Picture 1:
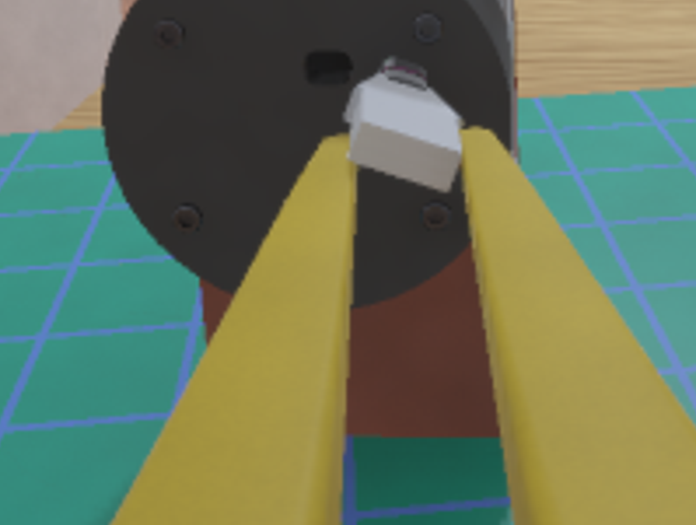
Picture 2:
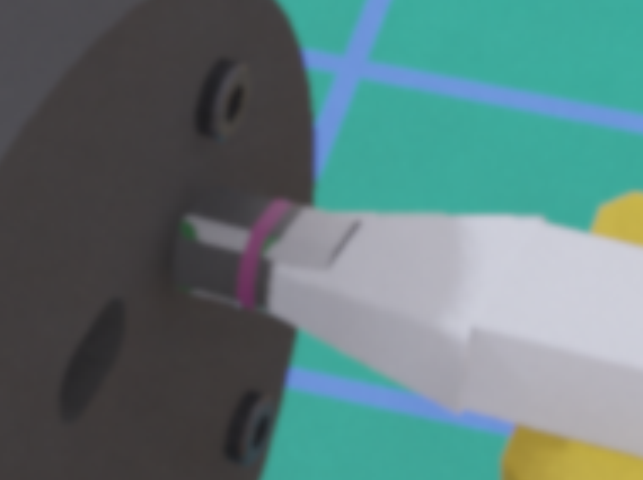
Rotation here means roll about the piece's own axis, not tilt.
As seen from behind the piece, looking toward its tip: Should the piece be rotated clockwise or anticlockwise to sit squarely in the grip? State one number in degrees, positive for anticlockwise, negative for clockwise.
22

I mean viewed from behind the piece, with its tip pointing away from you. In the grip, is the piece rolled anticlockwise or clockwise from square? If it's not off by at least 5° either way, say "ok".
clockwise

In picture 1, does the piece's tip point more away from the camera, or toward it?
away

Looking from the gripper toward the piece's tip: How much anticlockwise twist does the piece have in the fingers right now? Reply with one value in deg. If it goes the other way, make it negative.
-22
